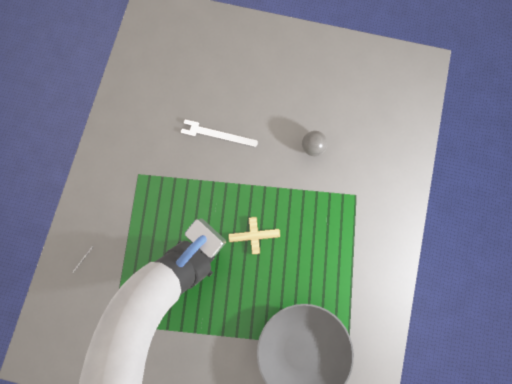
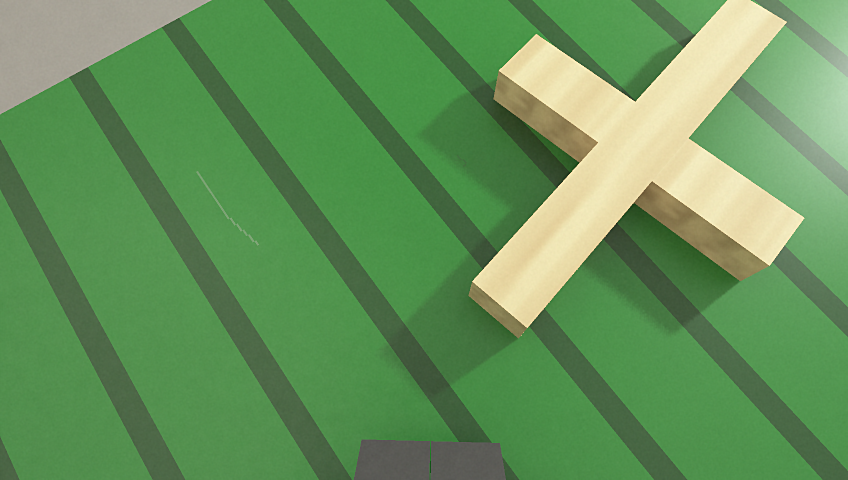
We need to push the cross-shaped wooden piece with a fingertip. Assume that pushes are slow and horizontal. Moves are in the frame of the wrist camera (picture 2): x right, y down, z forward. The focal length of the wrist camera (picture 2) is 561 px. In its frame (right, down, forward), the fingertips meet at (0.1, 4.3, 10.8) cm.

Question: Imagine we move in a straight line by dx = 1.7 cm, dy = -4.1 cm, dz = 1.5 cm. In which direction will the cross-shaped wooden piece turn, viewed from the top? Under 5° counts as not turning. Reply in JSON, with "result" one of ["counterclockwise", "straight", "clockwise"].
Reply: {"result": "clockwise"}

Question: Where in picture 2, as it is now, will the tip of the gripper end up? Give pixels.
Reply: (506, 249)

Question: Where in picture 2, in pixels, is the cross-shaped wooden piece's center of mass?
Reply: (634, 153)

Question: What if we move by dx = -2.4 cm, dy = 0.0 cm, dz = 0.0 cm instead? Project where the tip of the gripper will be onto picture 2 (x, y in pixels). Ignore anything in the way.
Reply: (307, 463)

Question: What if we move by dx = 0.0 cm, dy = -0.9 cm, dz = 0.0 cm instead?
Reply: (430, 413)

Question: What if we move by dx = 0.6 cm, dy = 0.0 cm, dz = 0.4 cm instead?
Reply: (458, 455)

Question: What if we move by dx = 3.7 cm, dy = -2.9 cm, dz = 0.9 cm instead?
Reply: (607, 305)
